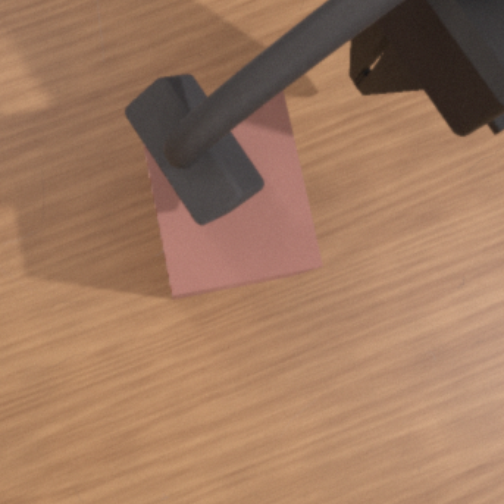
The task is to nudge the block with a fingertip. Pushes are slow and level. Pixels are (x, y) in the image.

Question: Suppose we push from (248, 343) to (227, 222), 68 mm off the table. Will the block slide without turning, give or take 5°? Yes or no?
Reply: Yes
